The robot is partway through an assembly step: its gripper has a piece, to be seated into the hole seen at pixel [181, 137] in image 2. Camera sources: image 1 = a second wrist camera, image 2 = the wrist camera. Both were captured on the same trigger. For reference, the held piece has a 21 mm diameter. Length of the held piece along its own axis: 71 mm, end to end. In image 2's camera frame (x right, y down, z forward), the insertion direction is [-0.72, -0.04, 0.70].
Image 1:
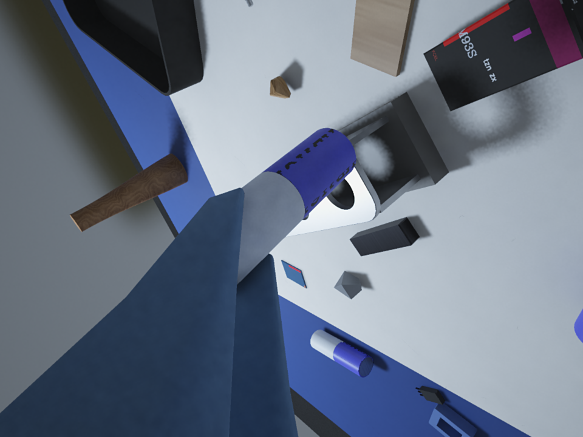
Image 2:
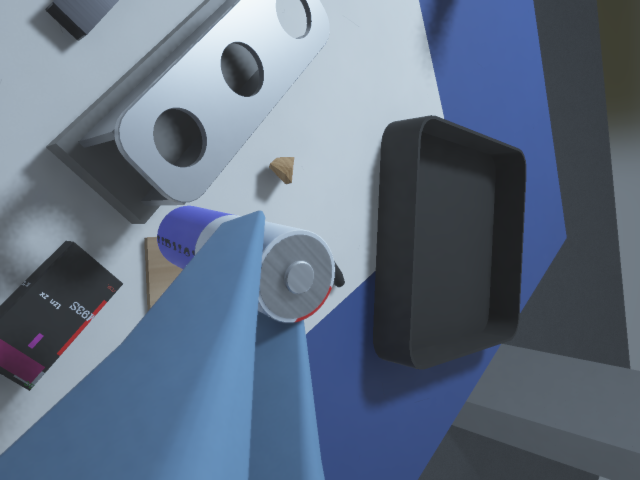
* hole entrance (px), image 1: (337, 190)
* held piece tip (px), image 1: (332, 152)
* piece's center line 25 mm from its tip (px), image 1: (295, 184)
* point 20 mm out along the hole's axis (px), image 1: (308, 212)
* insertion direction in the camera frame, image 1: [0.71, -0.52, 0.47]
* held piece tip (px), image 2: (188, 236)
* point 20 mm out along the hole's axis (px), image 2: (211, 131)
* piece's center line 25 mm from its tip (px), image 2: (217, 247)
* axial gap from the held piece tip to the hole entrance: 15 mm
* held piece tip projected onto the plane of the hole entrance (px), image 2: (166, 234)
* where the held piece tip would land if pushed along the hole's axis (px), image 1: (357, 136)
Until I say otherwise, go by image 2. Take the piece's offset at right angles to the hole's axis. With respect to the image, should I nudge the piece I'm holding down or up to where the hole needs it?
up
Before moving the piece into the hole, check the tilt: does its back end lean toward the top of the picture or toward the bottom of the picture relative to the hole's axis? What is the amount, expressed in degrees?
4° down
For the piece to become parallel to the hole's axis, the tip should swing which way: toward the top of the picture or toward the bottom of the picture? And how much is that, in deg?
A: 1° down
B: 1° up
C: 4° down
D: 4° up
C
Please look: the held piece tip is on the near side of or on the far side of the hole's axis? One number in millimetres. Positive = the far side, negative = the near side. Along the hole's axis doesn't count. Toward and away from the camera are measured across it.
-11
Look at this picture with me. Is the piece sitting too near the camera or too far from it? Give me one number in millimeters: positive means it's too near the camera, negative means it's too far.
+11 mm
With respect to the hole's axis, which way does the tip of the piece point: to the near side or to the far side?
far side
